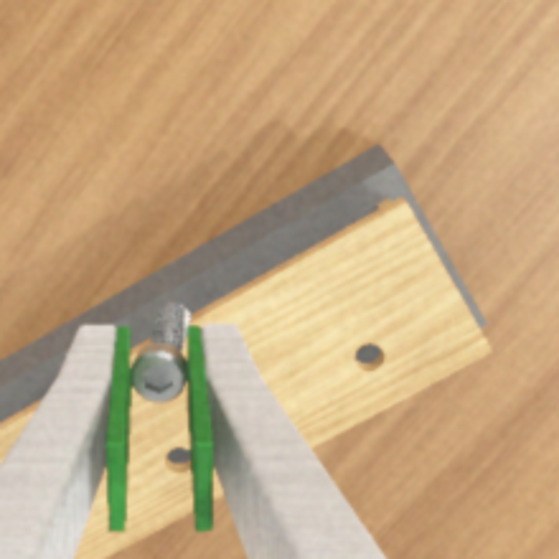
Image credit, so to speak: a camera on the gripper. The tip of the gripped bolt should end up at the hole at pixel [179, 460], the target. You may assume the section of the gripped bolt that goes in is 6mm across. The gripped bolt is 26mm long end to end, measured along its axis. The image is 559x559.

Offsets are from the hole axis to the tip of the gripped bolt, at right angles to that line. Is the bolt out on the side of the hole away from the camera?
No

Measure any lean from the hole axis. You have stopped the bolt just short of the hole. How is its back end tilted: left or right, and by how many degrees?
Left, 7°

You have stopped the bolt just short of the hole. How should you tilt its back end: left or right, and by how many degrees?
Right, 7°
